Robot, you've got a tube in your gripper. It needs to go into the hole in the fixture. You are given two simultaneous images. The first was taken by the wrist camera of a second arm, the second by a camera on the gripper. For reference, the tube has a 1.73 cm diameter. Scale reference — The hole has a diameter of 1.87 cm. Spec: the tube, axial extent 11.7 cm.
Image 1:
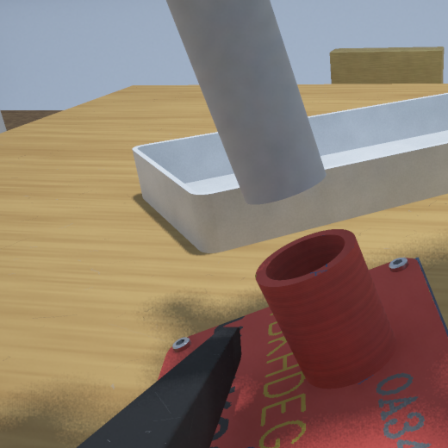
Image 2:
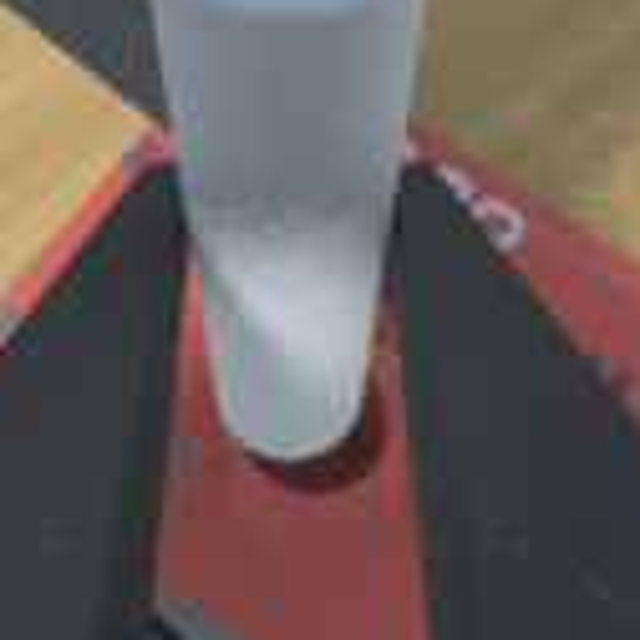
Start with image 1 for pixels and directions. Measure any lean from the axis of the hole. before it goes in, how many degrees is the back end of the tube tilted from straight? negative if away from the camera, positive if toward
-2°
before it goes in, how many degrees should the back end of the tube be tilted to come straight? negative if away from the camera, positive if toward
+2°
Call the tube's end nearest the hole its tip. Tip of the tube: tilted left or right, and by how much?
Left by 4°
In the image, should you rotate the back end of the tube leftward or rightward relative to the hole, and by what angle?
Leftward, 4°
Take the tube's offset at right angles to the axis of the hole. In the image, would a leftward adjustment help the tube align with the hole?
Yes
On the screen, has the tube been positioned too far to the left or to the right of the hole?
It has been positioned too far to the right.
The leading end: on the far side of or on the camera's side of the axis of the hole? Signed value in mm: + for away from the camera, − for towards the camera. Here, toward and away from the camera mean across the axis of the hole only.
-2.6
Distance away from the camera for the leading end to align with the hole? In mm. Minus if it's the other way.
+2.6
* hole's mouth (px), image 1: (304, 256)
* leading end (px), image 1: (285, 187)
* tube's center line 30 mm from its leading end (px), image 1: (229, 30)
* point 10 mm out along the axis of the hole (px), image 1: (286, 216)
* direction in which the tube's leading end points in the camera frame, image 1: [0.29, 0.84, 0.46]
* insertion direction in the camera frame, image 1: [0.35, 0.80, 0.50]
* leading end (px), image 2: (289, 386)
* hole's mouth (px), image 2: (315, 422)
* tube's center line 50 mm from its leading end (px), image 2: (288, 255)
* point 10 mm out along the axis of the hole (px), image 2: (316, 397)
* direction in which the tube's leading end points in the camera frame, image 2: [0.00, 0.36, 0.93]
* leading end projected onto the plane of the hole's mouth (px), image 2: (289, 428)
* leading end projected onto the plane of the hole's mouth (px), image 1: (316, 256)
